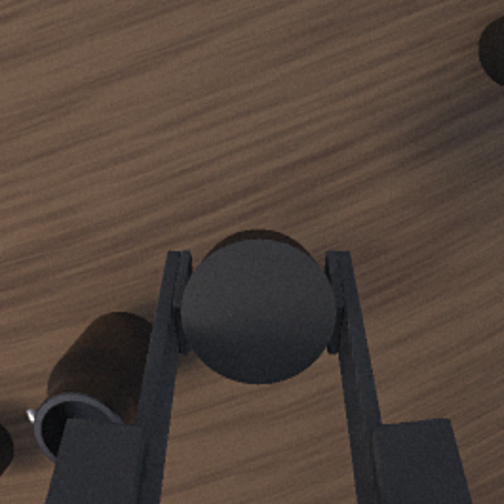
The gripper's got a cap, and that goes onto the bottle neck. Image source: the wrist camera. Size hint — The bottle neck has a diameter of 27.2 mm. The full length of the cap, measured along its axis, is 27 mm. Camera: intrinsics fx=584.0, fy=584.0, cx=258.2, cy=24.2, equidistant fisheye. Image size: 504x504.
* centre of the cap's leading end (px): (258, 290)
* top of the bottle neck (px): (79, 435)
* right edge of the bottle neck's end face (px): (124, 449)
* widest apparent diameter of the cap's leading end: 127 px
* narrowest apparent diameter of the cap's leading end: 120 px
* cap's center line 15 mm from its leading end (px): (258, 302)
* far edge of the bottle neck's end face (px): (71, 471)
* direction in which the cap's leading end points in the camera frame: [0.00, 0.27, 0.96]
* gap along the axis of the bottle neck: 4.8 mm
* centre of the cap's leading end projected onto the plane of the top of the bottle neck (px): (257, 287)
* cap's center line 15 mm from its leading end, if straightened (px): (263, 303)

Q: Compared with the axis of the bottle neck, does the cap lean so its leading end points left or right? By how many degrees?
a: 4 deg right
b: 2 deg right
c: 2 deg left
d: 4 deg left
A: a

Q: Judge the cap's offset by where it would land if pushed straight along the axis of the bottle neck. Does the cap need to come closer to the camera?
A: No.

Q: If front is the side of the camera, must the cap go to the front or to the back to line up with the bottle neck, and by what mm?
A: To the back, 56.8 mm.
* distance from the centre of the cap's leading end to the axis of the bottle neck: 67.4 mm
